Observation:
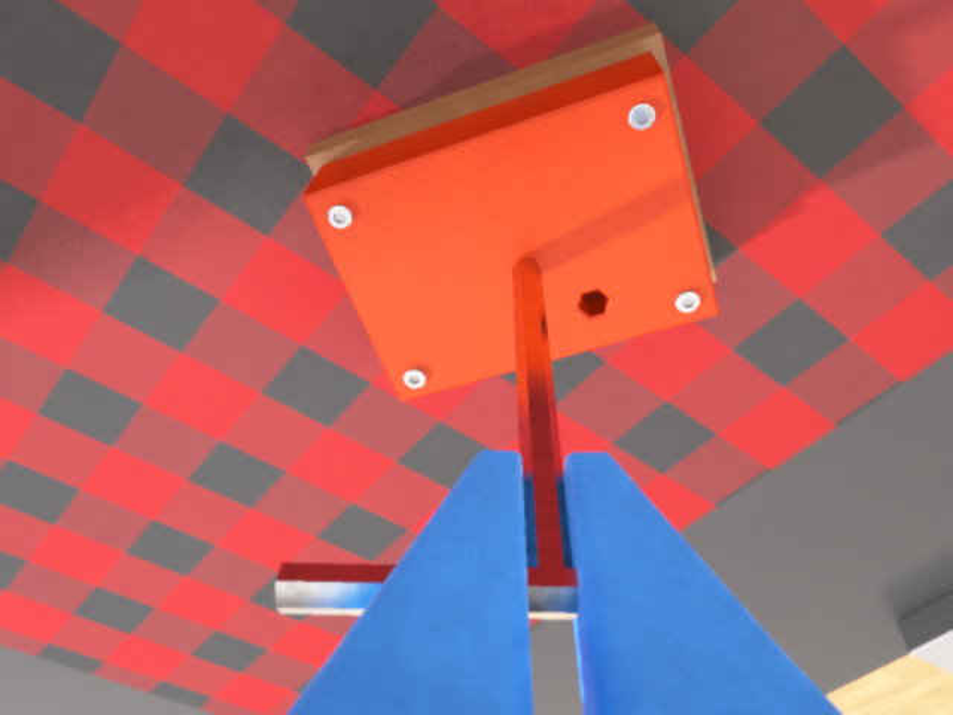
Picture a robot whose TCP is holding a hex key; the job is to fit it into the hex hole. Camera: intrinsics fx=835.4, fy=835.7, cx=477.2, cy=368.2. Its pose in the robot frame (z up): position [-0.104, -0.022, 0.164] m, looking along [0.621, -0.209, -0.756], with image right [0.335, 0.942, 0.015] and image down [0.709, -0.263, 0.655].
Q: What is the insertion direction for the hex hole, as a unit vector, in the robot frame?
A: [0.17, 0.00, -0.99]

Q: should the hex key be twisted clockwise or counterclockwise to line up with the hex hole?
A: counterclockwise
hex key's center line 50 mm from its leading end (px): [537, 417]
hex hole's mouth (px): [594, 304]
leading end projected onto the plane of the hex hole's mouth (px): [526, 267]
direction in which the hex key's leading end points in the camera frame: [0.02, -0.52, 0.85]
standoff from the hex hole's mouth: 0.2 mm

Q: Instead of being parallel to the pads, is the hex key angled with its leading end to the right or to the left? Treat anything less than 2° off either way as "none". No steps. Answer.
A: none

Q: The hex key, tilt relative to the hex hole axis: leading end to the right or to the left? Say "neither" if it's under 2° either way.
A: neither

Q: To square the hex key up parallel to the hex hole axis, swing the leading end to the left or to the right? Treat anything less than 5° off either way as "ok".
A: ok

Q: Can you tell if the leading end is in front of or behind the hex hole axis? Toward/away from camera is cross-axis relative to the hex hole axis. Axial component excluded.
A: in front

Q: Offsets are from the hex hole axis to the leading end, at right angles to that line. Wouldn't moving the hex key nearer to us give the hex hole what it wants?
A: No

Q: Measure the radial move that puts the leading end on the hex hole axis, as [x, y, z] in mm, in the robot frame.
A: [11.6, 10.2, 1.9]

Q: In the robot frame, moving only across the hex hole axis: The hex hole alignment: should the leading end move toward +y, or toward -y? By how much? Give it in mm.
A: +y, 10.2 mm
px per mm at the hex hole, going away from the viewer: 4.5
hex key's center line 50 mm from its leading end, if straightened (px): [529, 418]
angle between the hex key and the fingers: 0°
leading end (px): [526, 268]
